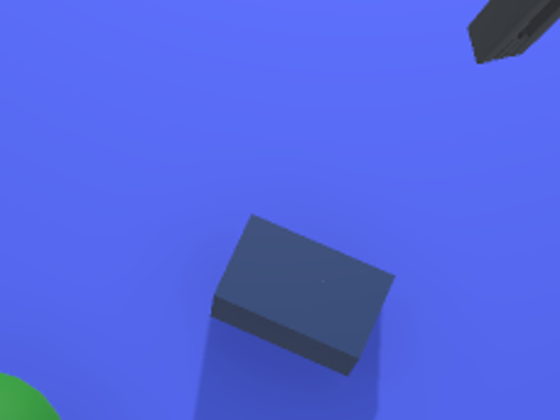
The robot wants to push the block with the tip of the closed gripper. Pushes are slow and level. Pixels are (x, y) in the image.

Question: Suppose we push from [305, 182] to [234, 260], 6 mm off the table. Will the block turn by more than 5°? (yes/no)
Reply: yes
